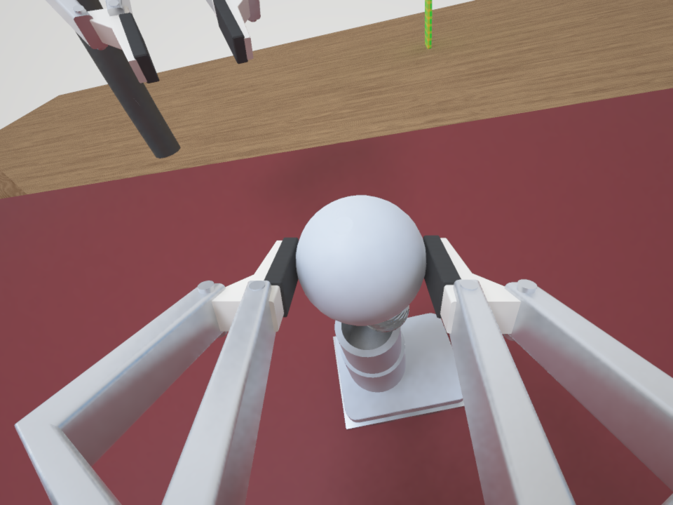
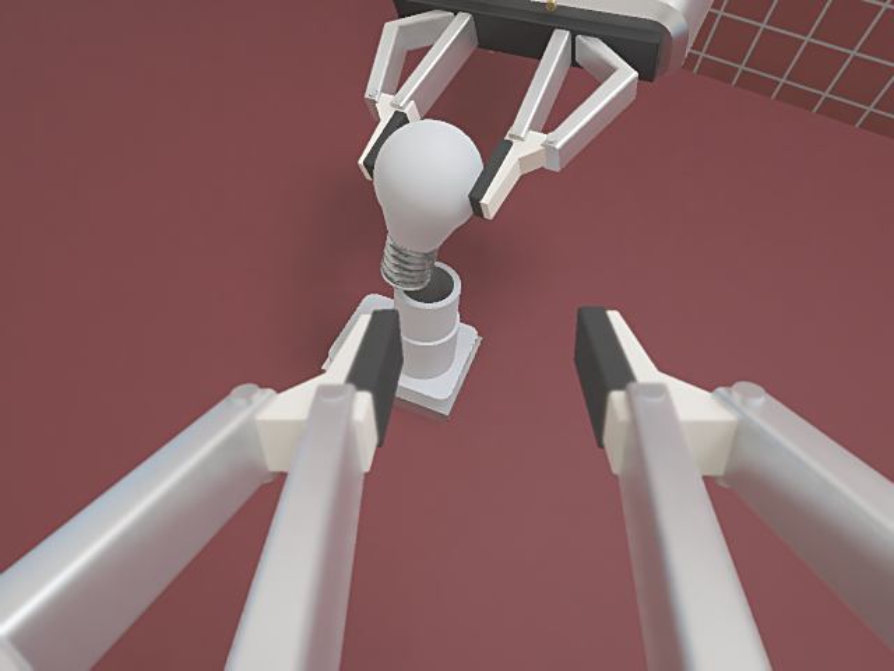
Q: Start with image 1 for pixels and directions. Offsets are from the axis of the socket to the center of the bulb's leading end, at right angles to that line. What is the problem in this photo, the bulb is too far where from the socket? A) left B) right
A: B
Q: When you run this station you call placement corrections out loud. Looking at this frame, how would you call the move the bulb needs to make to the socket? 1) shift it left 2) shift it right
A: 1
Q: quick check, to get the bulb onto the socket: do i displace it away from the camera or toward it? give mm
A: toward the camera, 4 mm
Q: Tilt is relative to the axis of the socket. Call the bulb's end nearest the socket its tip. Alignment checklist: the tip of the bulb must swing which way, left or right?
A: left
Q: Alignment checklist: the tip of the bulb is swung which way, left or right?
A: right
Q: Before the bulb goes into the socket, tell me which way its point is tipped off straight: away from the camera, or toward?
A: Away
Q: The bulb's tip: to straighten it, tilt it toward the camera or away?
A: Toward, by 7°.
